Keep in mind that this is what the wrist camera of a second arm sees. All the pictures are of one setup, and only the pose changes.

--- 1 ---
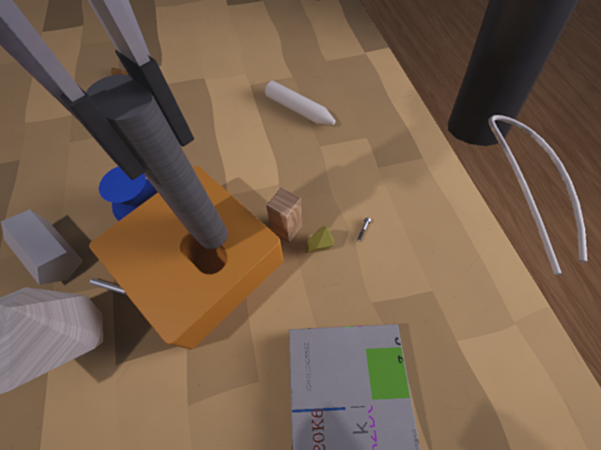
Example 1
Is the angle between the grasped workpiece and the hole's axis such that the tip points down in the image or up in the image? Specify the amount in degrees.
6° down

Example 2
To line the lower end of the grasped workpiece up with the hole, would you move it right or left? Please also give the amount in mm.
1.8 mm left

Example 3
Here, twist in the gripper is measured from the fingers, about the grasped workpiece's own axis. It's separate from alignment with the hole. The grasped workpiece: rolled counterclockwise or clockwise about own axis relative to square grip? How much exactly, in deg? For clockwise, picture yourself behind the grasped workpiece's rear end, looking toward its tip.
1° counterclockwise

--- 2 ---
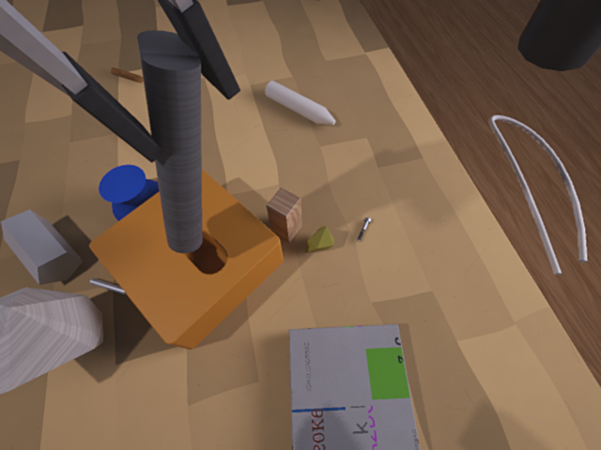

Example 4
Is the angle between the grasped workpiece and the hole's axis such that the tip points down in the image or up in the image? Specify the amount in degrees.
16° down

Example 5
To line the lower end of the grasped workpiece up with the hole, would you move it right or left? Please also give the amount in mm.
5.2 mm right

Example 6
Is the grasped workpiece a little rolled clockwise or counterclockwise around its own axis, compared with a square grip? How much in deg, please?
17° clockwise

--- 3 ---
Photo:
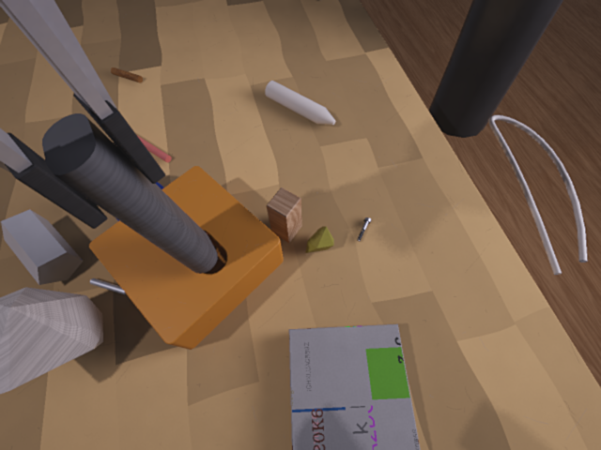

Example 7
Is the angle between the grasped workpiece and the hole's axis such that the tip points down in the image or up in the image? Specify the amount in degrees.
2° down

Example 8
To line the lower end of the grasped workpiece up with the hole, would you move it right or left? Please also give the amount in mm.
2.0 mm right

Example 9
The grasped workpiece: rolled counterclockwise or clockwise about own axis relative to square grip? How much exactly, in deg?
13° clockwise

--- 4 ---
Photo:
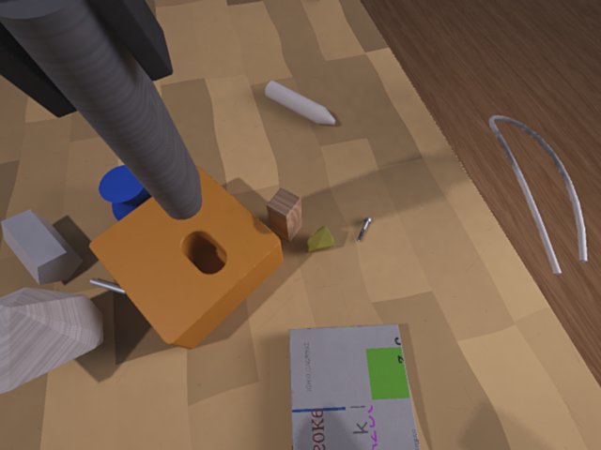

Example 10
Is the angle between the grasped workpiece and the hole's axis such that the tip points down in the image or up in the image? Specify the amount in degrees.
3° up

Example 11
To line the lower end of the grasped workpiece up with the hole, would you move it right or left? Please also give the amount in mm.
2.2 mm left

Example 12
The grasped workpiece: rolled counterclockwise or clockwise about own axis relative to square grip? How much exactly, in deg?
7° clockwise
